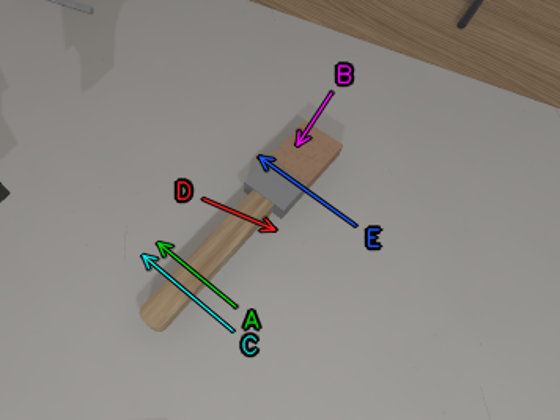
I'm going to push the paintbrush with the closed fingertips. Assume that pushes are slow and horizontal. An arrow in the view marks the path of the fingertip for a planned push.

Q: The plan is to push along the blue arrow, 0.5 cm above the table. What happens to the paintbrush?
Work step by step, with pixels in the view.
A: The push goes from (355, 225) to (260, 157).
In the view, it goes mostly left.
The center of mass is at (256, 208).
The push's line passes above the center of mass.
Pushing left, above the center of mass, turns it counterclockwise.
Answer: It slides, and turns counterclockwise by about 30° (seen from above).
